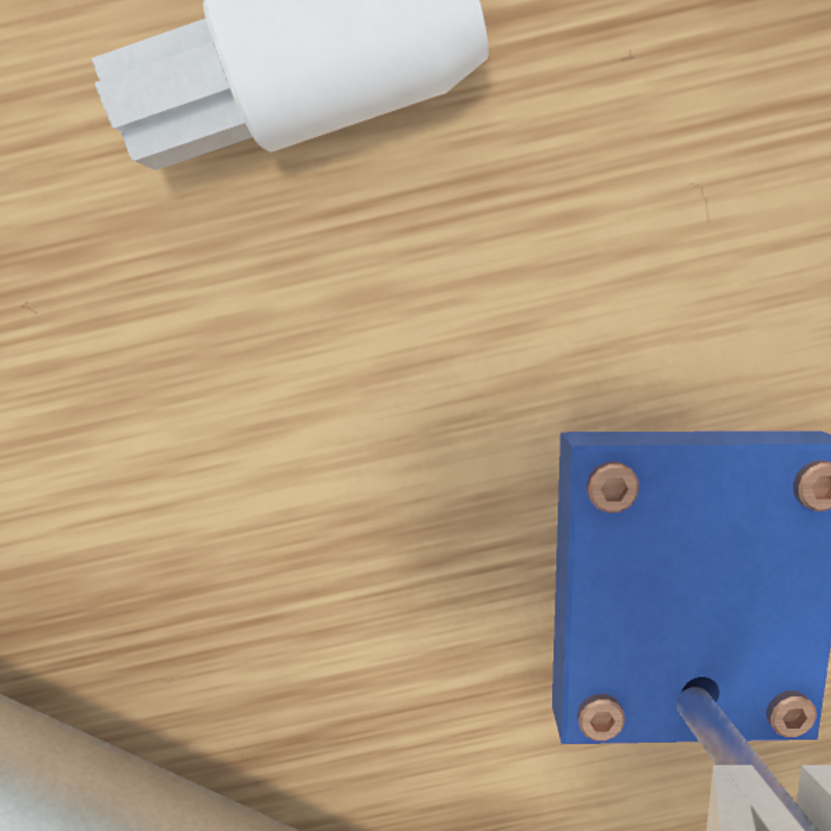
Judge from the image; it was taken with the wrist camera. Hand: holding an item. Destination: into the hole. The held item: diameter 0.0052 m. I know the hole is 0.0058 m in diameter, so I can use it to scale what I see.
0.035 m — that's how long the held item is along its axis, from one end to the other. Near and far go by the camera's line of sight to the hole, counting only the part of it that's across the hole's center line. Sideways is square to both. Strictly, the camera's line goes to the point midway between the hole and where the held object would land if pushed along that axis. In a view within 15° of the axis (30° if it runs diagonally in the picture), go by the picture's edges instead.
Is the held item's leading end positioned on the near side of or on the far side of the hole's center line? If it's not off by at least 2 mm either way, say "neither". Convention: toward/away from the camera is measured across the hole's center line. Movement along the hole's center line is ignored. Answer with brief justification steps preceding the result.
Leading end at [693, 702], hole at [700, 694]
Gap along the axis ≈ 0.3 mm
Pushed straight in, it lands at [692, 701]
Its miss has a component of 2.6 px to the far side
Scale that way ≈ 5.87 px/mm
Offset = 2.6 / 5.87 = 0.4 mm
=> neither
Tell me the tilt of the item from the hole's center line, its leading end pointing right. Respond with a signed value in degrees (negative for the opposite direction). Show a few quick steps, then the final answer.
Leading end at [693, 702]
10 mm back along its center line: [722, 741]
If it were straight, that would be at [716, 741]
The difference has a component of 4.6 px right
At about 7.41 px/mm, that's 4.6 / 7.41 = 0.6 mm
Its tail end leans asin(0.6 / 10) = 3° that way, so its leading end points left
=> -3
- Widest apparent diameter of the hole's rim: 39 px
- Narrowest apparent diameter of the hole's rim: 34 px
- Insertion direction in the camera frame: [-0.03, -0.26, 0.96]
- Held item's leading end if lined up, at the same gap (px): [700, 695]
